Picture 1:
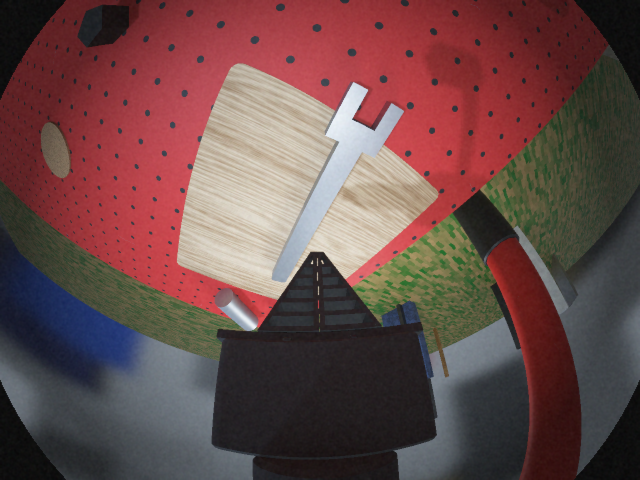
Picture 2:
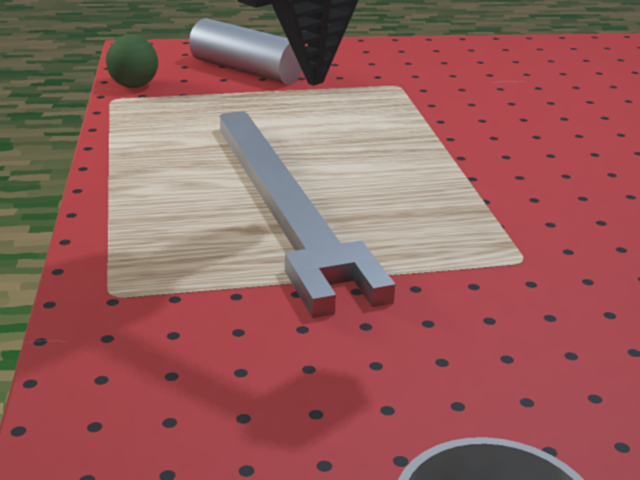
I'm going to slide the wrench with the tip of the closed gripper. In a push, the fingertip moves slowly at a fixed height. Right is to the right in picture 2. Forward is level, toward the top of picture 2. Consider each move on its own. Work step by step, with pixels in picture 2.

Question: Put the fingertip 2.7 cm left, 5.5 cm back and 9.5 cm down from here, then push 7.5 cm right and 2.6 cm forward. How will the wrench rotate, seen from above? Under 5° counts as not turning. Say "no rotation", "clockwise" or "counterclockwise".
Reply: Center of mass: (288, 203)
Path: (271, 251) to (384, 233)
Looking along the push, its line passes 6.3 cm right of the center of mass.
Pushing on the right turns it counterclockwise.
Answer: counterclockwise

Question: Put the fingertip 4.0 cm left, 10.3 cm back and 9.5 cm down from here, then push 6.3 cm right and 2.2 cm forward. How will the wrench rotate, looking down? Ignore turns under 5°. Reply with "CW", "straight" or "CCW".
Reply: Center of mass: (288, 203)
Path: (246, 290) to (348, 273)
Looking along the push, its line passes 10.3 cm right of the center of mass.
Pushing on the right turns it counterclockwise.
Answer: CCW
